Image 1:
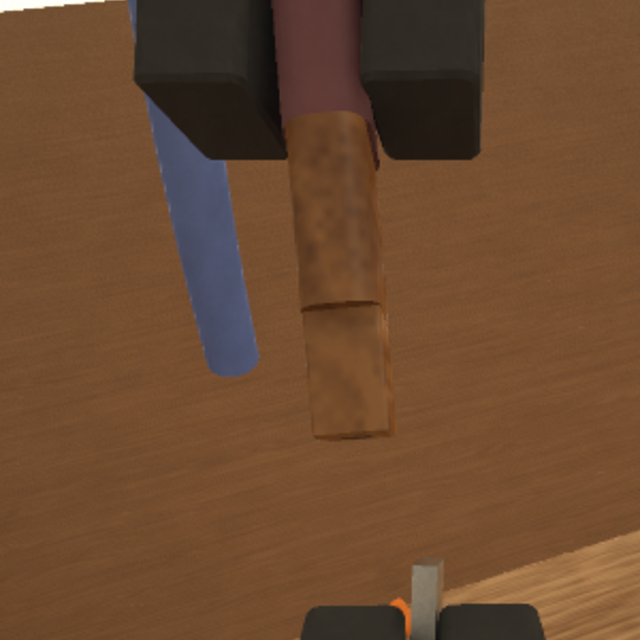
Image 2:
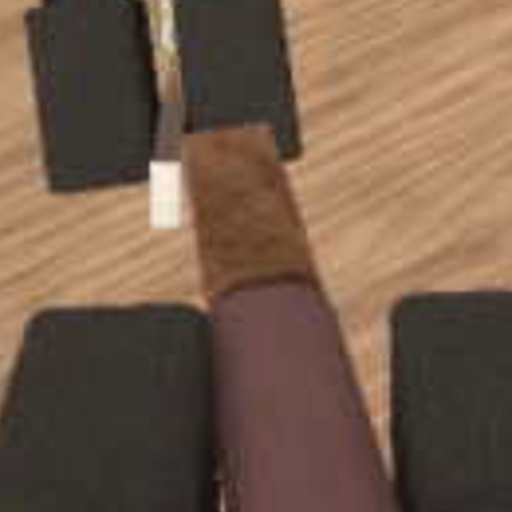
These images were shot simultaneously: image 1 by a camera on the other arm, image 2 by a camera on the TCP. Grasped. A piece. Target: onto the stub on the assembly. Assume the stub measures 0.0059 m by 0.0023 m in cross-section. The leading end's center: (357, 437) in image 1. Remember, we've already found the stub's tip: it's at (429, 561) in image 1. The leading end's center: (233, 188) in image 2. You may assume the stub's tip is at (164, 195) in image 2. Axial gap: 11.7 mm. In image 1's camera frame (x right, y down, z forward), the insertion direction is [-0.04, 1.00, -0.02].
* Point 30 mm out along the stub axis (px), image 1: (440, 255)
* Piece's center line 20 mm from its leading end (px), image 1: (339, 219)
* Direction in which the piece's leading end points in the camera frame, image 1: [0.08, 1.00, -0.03]
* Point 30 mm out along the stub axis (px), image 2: (130, 409)
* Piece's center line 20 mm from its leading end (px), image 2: (264, 332)
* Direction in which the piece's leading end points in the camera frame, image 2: [-0.14, -0.29, 0.95]
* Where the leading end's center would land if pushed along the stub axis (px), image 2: (236, 125)
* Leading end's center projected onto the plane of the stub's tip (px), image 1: (352, 568)
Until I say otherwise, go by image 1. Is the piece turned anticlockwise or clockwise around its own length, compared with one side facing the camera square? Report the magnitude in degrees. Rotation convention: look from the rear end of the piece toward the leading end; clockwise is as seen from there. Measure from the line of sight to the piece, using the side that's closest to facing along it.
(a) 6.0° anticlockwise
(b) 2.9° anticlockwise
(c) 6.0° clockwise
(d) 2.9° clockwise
c
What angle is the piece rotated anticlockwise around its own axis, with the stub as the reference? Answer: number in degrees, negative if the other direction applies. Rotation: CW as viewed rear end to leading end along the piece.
6.9
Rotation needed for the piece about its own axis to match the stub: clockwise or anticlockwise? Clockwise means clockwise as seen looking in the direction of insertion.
Clockwise
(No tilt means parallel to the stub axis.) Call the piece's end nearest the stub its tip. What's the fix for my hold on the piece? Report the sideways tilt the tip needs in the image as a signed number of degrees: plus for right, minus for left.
-6.9°
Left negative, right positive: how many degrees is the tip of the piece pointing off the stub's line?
6.9°
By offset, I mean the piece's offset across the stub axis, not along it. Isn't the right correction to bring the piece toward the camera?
No
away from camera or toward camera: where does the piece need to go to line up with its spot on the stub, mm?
away from camera, 5 mm
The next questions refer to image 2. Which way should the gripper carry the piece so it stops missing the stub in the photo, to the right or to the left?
It should carry it to the left.
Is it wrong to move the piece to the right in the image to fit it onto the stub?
Yes
